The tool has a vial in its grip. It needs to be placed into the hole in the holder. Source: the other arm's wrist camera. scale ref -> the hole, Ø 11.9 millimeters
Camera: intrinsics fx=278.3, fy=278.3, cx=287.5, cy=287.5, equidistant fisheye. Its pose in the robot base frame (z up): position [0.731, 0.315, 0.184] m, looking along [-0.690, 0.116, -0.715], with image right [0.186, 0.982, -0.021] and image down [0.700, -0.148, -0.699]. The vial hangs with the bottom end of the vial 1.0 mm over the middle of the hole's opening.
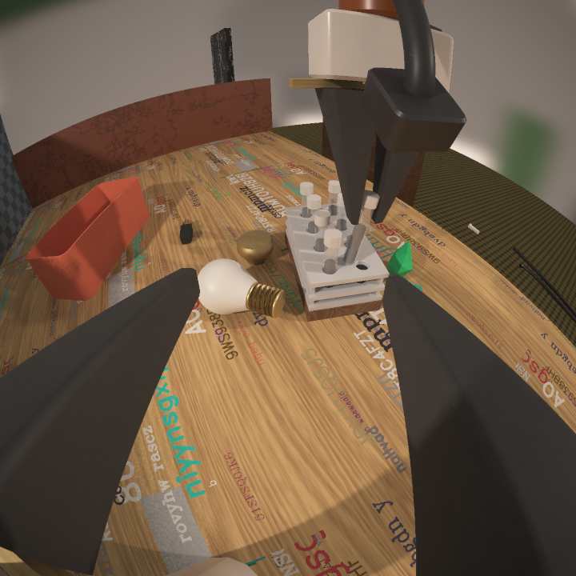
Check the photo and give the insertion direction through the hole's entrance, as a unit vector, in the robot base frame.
[0.00, 0.00, -1.00]
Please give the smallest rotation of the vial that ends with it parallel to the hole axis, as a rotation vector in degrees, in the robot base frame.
[10, -1, 0]
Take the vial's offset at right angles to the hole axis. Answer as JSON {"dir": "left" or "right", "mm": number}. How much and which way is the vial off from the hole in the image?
{"dir": "left", "mm": 12.8}
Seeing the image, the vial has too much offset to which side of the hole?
The left
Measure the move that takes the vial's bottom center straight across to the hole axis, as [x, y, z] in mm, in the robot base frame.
[6.0, 11.3, 0.0]
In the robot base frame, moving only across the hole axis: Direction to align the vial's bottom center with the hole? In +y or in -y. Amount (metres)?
+y, 0.0113 m
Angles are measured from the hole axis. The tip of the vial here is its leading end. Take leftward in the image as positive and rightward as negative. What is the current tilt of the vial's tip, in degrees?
9°
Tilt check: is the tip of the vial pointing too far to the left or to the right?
left
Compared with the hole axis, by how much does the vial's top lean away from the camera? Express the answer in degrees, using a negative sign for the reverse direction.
4
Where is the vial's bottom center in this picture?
[348, 261]
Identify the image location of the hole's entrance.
[362, 264]
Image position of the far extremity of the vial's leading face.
[348, 258]
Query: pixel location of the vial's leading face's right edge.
[353, 263]
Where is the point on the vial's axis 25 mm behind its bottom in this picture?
[356, 237]
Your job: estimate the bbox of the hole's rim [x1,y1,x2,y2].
[355, 260, 369, 269]
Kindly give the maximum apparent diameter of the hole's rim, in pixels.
13 px
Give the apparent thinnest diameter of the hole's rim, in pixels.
9 px
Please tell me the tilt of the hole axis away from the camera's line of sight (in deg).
51°
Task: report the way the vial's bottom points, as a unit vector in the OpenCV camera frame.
[-0.14, 0.71, 0.69]
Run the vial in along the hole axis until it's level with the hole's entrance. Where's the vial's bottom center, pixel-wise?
[348, 262]
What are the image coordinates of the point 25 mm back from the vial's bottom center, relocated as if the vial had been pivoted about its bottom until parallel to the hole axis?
[351, 237]
